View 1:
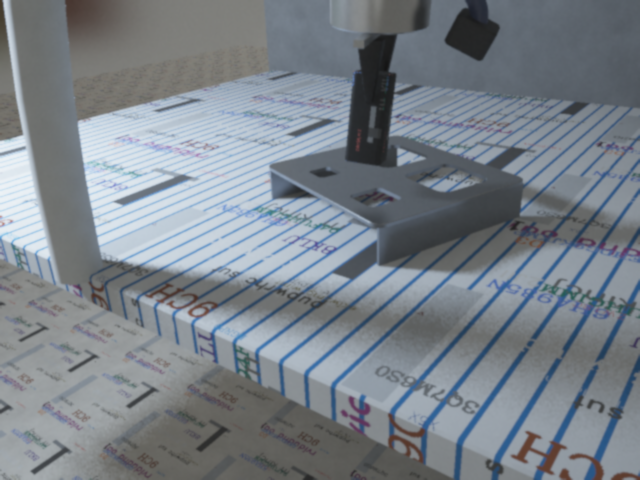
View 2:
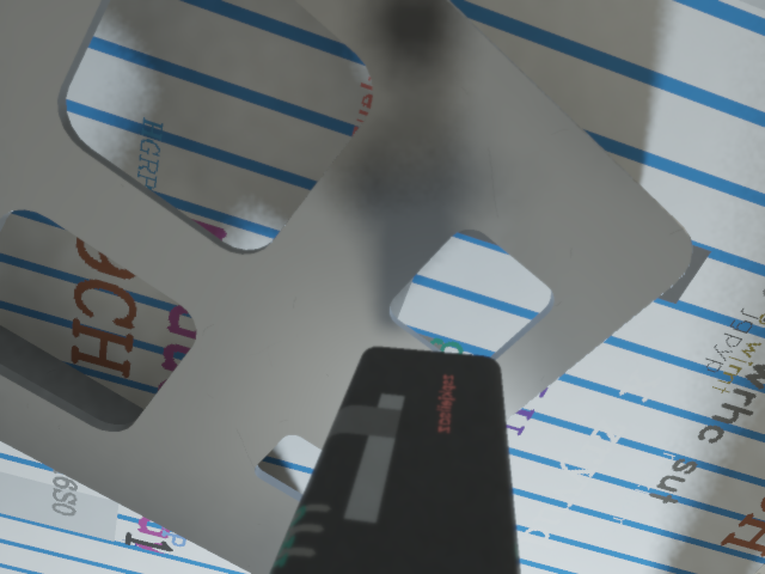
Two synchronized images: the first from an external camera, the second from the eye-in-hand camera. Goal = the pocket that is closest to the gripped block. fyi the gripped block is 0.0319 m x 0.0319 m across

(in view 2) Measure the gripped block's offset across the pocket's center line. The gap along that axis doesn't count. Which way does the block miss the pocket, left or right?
left
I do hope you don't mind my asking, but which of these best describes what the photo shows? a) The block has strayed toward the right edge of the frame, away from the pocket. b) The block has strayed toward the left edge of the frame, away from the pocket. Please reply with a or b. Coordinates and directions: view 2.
b
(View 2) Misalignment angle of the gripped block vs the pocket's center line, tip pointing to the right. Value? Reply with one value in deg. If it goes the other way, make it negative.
6
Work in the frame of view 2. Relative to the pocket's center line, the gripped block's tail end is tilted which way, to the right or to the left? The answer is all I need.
left
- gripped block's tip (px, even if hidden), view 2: [427, 409]
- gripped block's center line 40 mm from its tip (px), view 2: [406, 552]
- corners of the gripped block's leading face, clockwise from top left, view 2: [363, 346], [499, 358], [488, 468], [364, 453]
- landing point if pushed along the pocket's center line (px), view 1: [366, 191]
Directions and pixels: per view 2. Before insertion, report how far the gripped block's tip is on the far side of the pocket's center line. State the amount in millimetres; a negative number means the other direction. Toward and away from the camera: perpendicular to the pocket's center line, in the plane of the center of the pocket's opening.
9.7
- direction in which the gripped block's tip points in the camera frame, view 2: [0.17, -0.36, 0.92]
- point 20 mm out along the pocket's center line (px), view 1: [375, 175]
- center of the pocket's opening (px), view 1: [375, 197]
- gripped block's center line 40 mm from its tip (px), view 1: [370, 114]
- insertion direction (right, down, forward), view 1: [0.04, 0.90, 0.43]
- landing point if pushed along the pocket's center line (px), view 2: [424, 341]
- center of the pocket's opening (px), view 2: [470, 306]
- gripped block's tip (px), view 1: [365, 160]
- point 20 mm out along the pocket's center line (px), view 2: [479, 346]
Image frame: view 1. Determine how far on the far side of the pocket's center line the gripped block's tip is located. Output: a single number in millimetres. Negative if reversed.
14.8
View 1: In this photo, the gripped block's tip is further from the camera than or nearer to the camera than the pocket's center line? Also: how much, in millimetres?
further, 14.8 mm
